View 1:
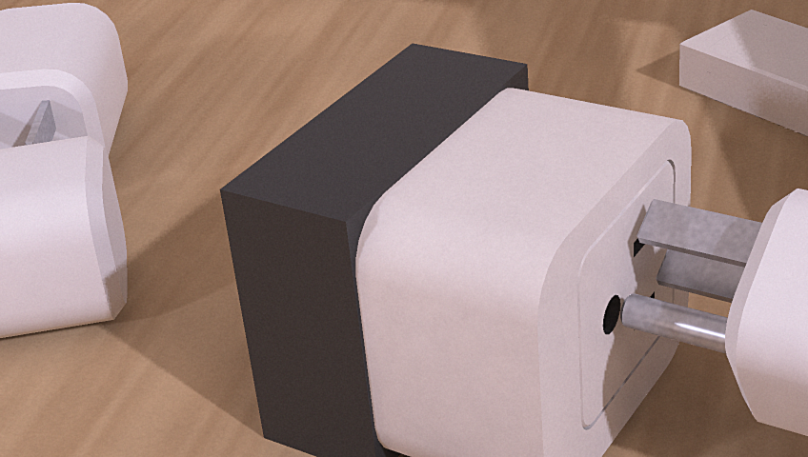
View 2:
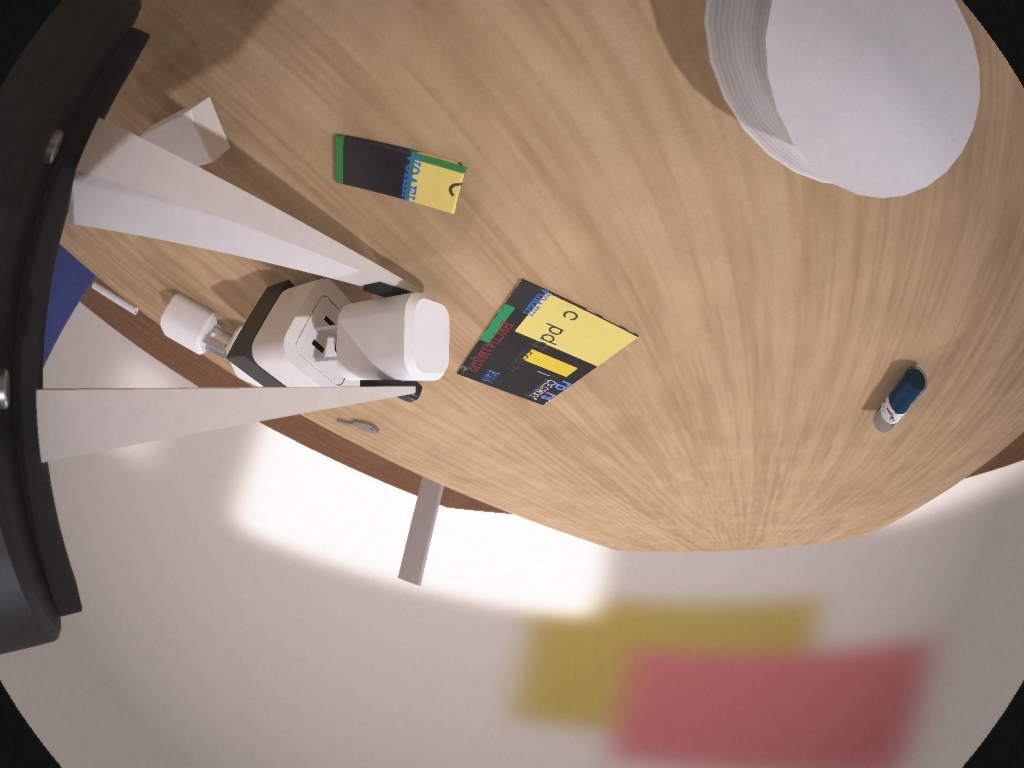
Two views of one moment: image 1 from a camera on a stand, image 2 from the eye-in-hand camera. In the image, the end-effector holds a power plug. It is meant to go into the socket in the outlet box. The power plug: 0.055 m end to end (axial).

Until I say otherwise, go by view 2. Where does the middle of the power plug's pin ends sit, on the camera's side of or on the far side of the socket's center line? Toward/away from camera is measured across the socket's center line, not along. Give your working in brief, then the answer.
View 2: leading end at (329, 346), socket at (331, 341)
View 1: leading end at (641, 273), socket at (629, 293)
Let g be the gap along the axis, d the offset away from view 2's camera, and s the offset downward in view 2
s ≈ 2.1 mm
In view 2 it looks -1.1 mm out along the axis: 0.66 g + 0.75 d - 0.01 s = -1.1
In view 1 it looks 0.9 mm out along the axis: 0.94 g - 0.08 d - 0.34 s = 0.9
Solving: g = 1.5 mm, d = -2.7 mm
=> Camera's side
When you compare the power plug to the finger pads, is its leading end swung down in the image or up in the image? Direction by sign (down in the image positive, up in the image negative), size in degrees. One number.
0
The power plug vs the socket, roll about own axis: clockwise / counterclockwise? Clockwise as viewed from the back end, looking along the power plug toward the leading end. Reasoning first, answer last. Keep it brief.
Across its leading end, its midline runs from (328, 362) to (329, 329)
Matched to the socket, that would run from (322, 359) to (335, 332)
So it's rolled about 30° counterclockwise
=> Counterclockwise
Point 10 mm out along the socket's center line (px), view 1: (695, 310)
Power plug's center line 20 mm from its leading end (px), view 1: (778, 307)
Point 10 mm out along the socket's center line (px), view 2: (346, 339)
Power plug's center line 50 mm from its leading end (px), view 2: (421, 337)
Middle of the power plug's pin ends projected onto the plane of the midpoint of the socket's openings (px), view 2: (327, 346)
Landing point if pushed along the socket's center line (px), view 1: (631, 270)
